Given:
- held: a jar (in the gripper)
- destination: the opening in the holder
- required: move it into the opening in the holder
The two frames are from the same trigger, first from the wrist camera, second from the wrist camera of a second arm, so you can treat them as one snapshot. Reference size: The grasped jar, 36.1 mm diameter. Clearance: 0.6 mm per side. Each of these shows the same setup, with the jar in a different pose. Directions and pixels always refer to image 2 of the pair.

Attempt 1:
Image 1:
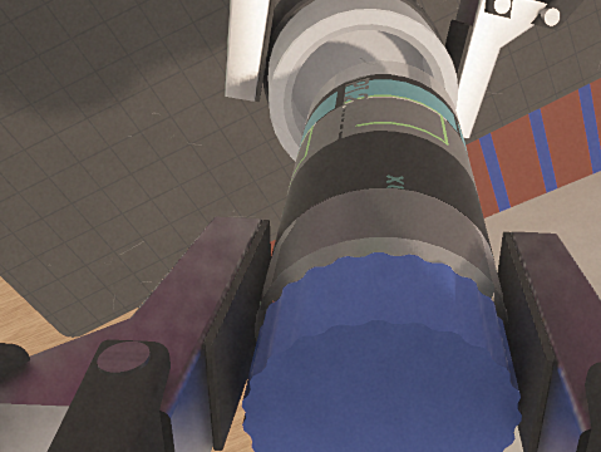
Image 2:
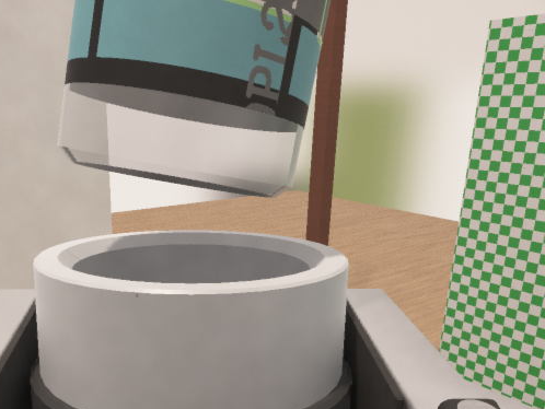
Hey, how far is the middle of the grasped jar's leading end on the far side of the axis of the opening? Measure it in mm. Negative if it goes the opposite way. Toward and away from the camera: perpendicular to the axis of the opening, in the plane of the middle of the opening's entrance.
1.0
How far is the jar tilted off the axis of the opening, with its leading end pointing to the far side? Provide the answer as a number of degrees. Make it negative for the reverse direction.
-1
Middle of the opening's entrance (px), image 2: (191, 251)
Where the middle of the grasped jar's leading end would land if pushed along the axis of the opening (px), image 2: (174, 250)
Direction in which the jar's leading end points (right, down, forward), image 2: [-0.17, 0.97, 0.18]

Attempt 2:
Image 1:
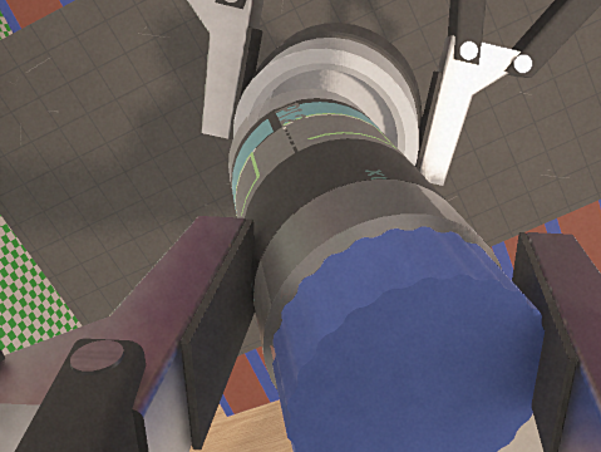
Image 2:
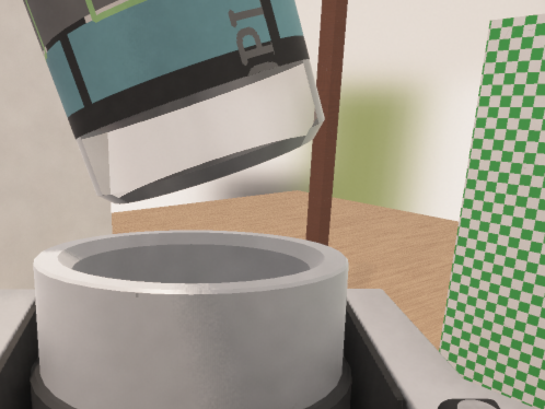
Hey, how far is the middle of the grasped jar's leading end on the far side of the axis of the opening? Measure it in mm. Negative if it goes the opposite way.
0.9
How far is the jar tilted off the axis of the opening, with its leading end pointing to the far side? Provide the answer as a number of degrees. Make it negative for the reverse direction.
3
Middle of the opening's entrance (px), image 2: (191, 251)
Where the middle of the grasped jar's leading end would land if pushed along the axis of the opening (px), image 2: (211, 250)
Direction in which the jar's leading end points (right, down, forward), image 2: [0.31, 0.92, 0.25]

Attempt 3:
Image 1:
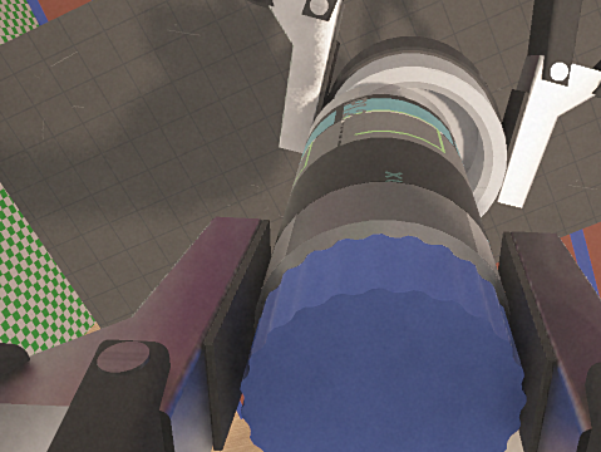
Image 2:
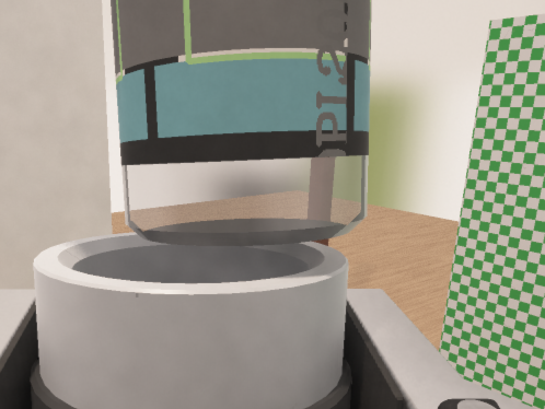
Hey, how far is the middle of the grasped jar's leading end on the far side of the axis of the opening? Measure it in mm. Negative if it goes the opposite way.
-1.1
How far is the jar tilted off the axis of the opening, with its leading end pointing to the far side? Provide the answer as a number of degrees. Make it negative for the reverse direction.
-1
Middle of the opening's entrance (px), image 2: (191, 251)
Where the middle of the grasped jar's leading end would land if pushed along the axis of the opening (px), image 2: (243, 253)
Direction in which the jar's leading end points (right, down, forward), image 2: [0.04, 0.98, 0.19]

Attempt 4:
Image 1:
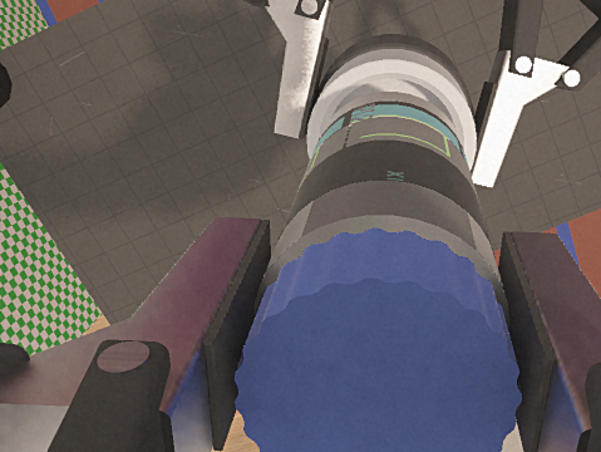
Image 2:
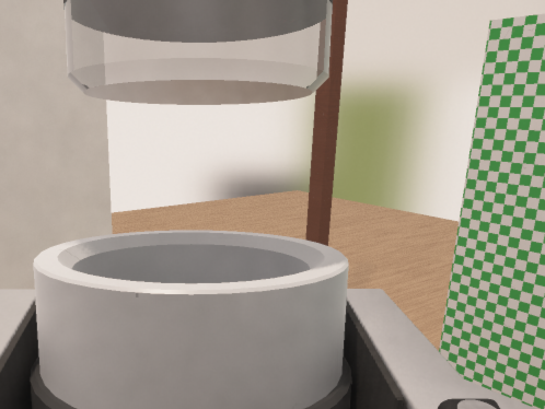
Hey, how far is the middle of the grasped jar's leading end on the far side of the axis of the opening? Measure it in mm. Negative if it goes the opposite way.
-3.6
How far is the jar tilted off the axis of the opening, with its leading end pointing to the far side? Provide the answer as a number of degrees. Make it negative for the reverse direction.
0
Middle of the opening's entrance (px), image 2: (191, 251)
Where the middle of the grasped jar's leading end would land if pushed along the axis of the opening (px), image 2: (197, 256)
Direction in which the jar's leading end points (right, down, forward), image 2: [0.00, 0.98, 0.21]
